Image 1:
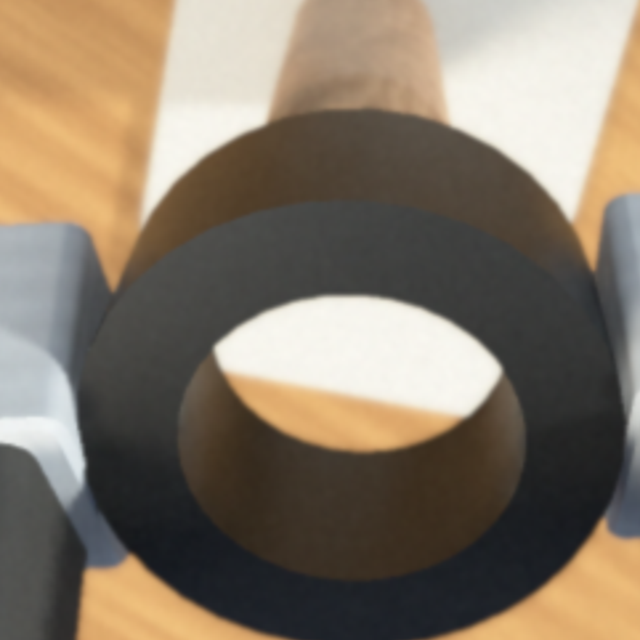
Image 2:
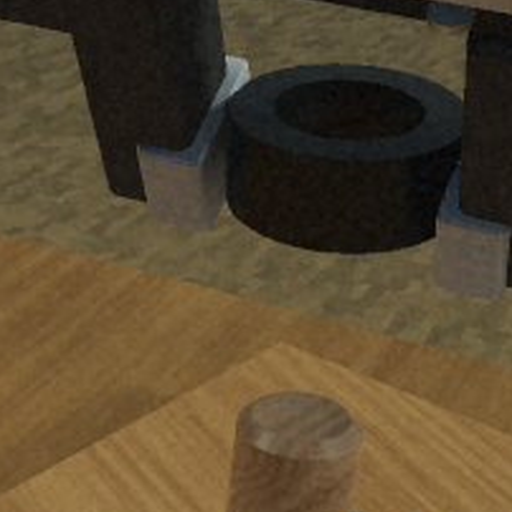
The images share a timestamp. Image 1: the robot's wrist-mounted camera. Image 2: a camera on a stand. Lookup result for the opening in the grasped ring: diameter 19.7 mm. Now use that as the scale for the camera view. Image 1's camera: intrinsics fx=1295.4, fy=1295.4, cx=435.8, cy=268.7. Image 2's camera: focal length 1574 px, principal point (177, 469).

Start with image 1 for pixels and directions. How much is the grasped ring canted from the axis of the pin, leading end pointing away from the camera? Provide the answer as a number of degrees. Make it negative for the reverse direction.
-6.1

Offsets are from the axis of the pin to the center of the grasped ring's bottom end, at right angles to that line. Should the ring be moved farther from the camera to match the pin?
Yes
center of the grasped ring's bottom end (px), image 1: (361, 328)
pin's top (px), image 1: (356, 180)
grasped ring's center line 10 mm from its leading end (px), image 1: (354, 416)
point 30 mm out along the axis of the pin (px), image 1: (349, 321)
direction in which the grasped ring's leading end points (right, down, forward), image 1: [-0.01, -0.48, 0.88]
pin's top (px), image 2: (301, 415)
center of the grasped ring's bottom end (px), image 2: (341, 200)
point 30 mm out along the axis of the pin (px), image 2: (329, 222)
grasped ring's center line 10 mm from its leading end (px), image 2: (347, 131)
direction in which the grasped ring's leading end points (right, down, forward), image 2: [-0.01, 0.81, 0.59]
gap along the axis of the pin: 33 mm
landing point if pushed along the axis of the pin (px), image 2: (309, 414)
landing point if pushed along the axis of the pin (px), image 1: (366, 170)

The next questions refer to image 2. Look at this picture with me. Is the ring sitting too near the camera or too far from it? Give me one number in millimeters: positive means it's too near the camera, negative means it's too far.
-1 mm

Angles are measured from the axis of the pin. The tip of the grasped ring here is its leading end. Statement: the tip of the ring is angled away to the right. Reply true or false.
true

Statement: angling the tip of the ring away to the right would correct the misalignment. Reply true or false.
false

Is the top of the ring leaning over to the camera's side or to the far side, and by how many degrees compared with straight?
To the camera's side, 5.3 degrees.
